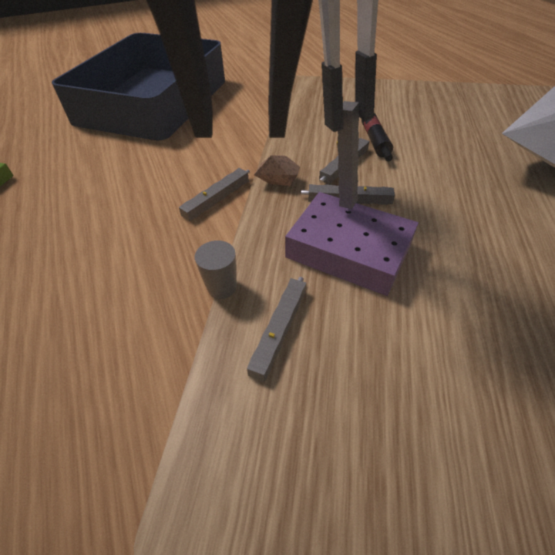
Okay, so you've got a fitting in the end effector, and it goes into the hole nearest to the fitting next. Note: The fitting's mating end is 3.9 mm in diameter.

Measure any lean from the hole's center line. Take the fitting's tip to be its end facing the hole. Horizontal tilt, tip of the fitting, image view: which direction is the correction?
Left
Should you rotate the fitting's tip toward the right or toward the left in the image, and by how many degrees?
Toward the left, 7°
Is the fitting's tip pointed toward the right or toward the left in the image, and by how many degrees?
Toward the right, 7°
